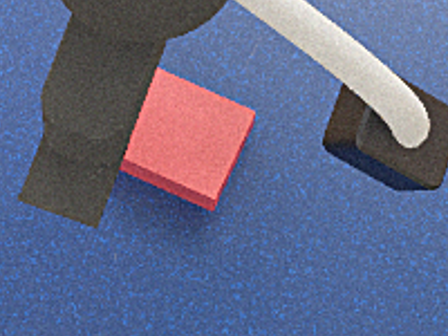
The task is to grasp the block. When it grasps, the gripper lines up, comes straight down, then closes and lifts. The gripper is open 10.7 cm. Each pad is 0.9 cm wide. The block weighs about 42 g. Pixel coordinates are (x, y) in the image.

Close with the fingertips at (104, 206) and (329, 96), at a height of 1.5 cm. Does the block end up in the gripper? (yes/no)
no
